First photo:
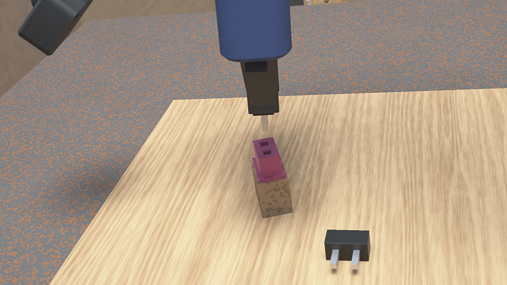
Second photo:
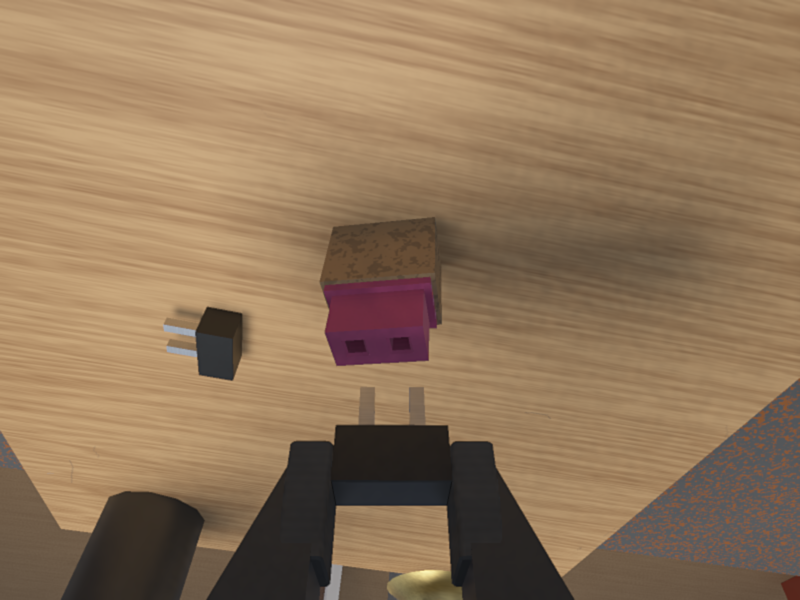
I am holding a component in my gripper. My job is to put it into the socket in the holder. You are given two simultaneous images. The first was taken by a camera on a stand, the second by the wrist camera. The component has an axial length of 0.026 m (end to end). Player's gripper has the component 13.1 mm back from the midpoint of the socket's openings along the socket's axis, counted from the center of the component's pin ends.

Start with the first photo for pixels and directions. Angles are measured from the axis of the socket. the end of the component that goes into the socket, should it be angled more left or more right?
right
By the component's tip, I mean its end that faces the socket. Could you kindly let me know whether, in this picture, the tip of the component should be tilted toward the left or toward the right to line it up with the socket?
The tip should be tilted toward the right.
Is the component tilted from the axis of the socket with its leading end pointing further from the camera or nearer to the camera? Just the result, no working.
nearer
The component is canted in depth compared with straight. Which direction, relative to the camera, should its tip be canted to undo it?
Away from the camera
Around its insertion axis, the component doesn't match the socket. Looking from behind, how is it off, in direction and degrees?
Clockwise by 10°
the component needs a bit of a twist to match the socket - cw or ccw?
ccw
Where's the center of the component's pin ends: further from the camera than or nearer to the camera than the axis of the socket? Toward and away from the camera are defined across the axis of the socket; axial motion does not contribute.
further
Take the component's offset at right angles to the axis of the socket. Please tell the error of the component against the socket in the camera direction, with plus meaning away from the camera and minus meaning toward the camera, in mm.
+4.6 mm
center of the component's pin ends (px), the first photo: [265, 126]
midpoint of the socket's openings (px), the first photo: [265, 147]
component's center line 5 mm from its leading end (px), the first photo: [264, 119]
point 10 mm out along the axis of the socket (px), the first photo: [263, 134]
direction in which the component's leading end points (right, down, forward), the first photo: [0.08, 0.90, 0.43]
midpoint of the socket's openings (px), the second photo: [377, 347]
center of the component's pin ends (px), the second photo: [392, 390]
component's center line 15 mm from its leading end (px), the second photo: [391, 446]
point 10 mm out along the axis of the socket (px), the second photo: [374, 377]
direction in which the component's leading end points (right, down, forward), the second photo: [0.00, -0.73, 0.68]
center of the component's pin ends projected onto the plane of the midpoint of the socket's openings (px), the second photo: [395, 350]
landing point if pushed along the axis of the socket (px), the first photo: [267, 144]
